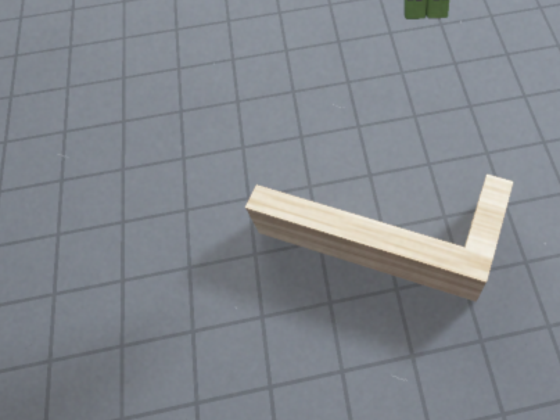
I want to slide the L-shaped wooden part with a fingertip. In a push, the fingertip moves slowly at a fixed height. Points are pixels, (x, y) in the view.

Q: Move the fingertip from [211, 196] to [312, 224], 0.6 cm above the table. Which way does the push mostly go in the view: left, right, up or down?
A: right

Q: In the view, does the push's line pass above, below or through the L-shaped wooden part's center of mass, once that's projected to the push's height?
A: Through it

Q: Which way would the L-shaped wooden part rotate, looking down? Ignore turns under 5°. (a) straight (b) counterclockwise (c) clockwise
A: a
